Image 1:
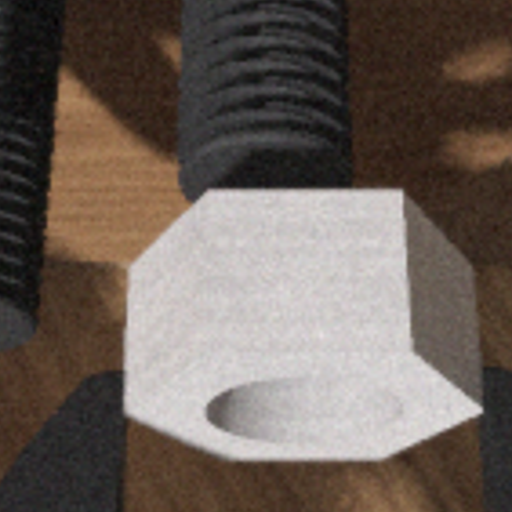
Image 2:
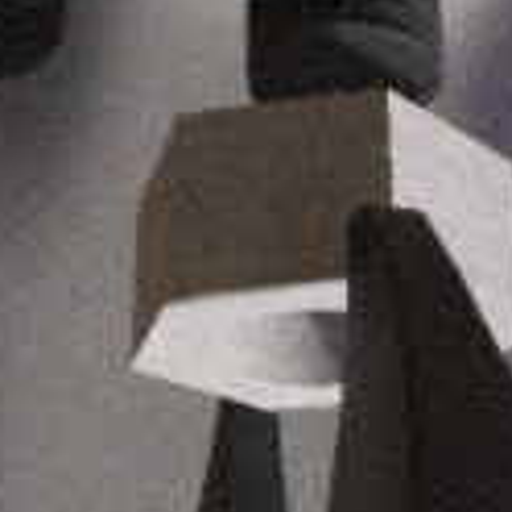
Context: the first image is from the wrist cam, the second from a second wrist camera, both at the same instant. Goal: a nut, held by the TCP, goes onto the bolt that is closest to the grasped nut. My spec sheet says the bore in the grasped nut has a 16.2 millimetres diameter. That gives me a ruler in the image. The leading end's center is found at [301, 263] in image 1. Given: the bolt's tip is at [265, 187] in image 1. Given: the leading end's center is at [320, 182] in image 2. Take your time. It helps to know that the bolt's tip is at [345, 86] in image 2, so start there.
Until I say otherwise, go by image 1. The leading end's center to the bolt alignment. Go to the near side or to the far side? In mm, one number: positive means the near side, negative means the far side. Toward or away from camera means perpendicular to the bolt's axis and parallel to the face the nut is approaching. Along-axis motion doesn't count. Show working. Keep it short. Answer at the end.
Image 1: leading end at [301, 263], bolt at [265, 187]
Image 2: leading end at [320, 182], bolt at [345, 86]
Let g be the gap along the axis, d the offset away from image 1's camera, and s the offset to the right in image 1
s ≈ 3.0 mm
In image 1 it looks 6.6 mm out along the axis: 0.86 g + 0.52 d - 0.01 s = 6.6
In image 2 it looks -2.2 mm across the axis (right is positive): -0.94 d - 0.33 s = -2.2
Solving: g = 6.9 mm, d = 1.3 mm
So: 1.3
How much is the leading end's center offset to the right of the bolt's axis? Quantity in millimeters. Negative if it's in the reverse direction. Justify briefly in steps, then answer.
Leading end at [301, 263], bolt at [265, 187]
Gap along the axis ≈ 7.0 mm
Pushed straight on, it lands at [300, 194]
Its miss has a component of 34.2 px right
Scale that way ≈ 11.33 px/mm
Offset = 34.2 / 11.33 = 3.0 mm
So: 3.0
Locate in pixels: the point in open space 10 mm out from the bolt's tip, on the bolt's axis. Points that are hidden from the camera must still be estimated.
[266, 289]
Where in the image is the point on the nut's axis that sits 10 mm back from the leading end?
[303, 371]
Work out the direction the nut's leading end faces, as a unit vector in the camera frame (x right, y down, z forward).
[-0.02, -0.91, 0.40]
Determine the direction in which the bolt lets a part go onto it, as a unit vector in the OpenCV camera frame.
[-0.02, -0.91, 0.41]
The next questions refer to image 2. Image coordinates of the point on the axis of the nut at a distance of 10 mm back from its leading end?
[322, 304]
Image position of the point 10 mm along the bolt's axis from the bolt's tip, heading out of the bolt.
[349, 203]
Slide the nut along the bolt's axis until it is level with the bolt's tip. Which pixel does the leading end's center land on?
[318, 103]
